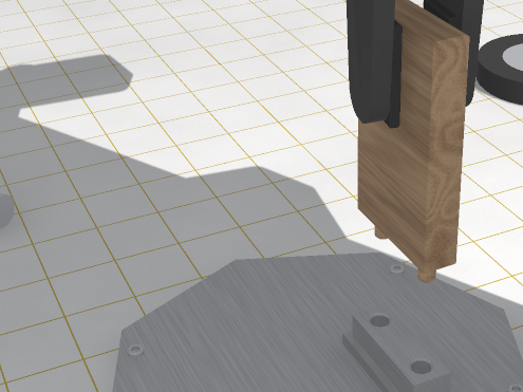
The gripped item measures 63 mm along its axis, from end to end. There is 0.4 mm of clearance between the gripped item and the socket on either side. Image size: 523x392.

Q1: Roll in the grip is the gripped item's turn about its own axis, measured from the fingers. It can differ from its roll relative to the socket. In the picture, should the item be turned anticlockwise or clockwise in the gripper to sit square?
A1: clockwise

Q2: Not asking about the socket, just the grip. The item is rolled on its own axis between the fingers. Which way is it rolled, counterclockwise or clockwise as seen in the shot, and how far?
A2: Counterclockwise, 8°

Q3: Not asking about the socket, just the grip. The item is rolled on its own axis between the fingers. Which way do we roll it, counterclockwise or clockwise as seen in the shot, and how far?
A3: Clockwise, 8°
